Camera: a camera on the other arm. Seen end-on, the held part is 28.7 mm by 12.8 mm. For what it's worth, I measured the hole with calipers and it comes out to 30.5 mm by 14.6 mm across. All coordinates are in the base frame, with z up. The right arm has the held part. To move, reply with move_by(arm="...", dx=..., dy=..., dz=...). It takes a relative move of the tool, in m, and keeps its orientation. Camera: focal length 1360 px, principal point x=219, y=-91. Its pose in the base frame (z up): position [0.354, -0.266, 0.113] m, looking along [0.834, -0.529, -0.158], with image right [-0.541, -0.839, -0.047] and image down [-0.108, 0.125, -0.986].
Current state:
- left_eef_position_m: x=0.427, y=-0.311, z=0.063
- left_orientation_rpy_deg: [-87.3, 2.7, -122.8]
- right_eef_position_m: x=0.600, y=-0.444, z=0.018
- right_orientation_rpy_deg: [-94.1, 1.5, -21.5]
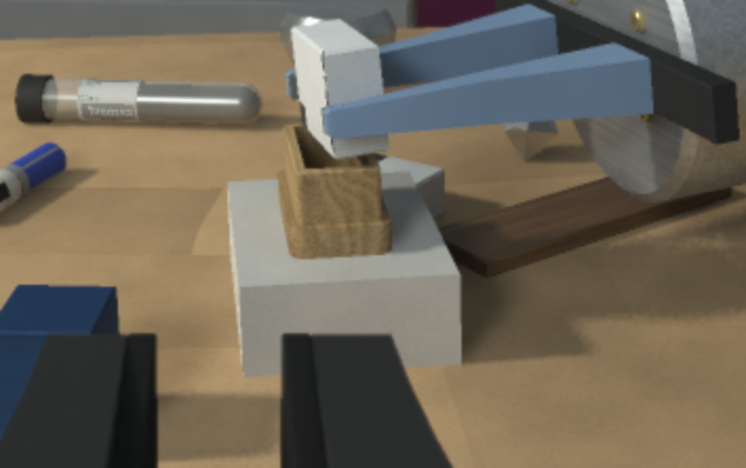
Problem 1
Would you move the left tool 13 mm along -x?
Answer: move_by(arm="left", dx=-0.013, dy=0.000, dz=0.000)
